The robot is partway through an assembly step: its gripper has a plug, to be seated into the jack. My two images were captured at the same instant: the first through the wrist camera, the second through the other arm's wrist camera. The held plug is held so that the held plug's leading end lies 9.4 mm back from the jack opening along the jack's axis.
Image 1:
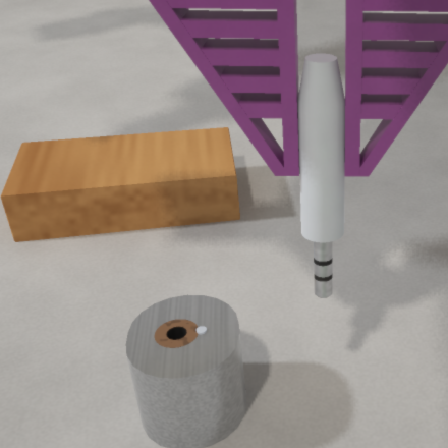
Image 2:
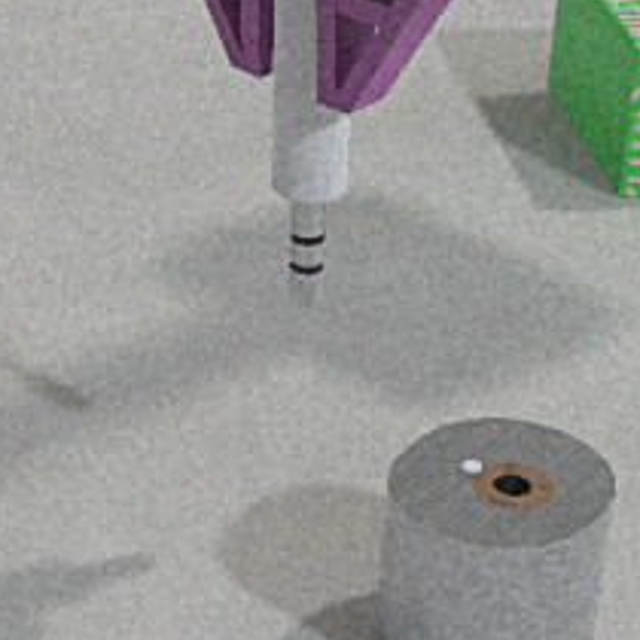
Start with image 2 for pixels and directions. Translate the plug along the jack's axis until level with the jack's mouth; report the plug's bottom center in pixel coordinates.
[301, 376]
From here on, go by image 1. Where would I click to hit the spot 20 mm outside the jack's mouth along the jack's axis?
[162, 250]
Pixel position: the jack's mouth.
[176, 333]
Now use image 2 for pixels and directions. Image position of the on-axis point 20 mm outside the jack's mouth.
[533, 313]
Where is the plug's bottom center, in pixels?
[306, 300]
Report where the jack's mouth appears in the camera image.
[512, 485]
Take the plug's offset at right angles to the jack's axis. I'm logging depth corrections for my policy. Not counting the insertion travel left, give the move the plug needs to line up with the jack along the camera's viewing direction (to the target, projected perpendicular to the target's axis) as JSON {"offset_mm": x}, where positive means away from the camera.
{"offset_mm": -17.6}
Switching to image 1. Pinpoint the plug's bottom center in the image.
[323, 294]
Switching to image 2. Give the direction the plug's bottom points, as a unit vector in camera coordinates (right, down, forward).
[0.00, 0.85, 0.52]
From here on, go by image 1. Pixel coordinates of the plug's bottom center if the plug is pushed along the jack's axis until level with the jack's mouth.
[323, 331]
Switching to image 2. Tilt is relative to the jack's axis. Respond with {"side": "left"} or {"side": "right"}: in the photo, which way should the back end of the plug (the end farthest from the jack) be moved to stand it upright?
{"side": "right"}
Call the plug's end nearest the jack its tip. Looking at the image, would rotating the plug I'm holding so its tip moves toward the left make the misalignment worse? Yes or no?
No
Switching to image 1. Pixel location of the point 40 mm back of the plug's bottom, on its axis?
[321, 93]
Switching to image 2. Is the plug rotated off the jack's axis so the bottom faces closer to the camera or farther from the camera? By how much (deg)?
farther, 2 degrees
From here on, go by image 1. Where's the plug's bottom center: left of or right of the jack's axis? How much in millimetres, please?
right, 28.7 mm
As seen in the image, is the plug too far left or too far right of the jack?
Too far right
